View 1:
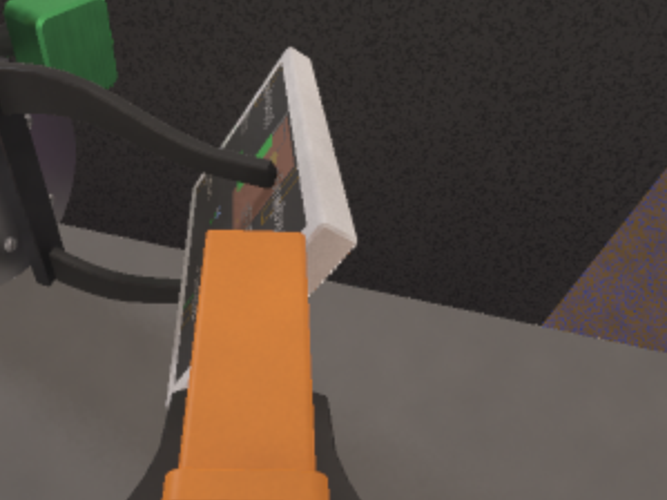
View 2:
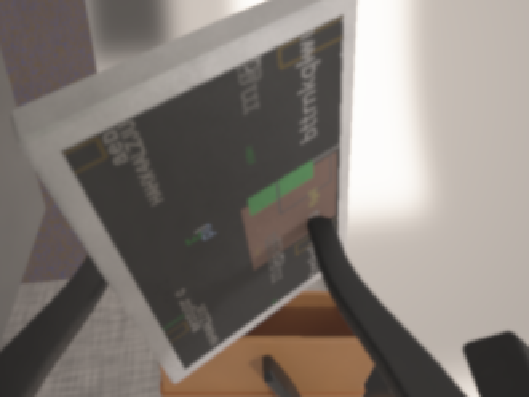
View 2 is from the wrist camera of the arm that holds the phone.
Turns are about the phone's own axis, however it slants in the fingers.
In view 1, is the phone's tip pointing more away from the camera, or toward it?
toward
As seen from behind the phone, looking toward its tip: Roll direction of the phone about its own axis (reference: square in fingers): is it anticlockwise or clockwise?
anticlockwise
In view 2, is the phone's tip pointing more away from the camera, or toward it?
away
